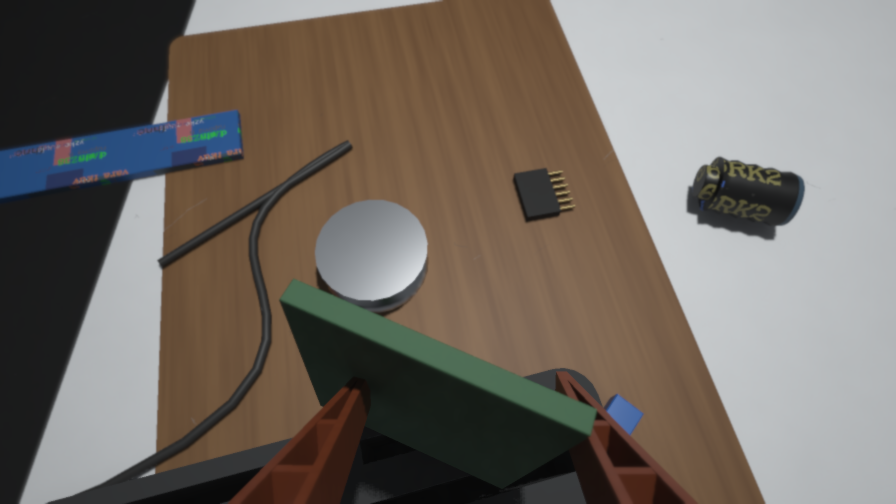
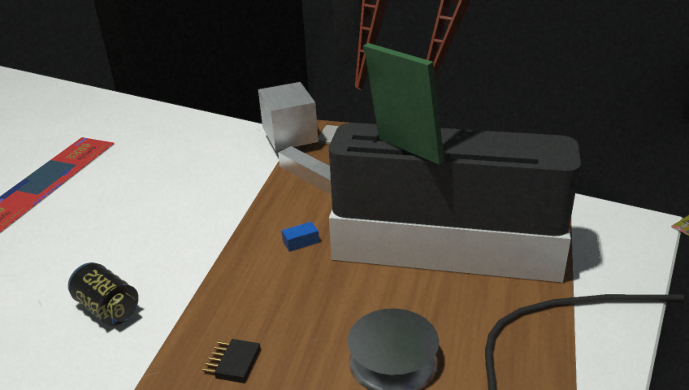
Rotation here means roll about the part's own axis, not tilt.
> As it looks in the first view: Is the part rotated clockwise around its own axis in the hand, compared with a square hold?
Yes
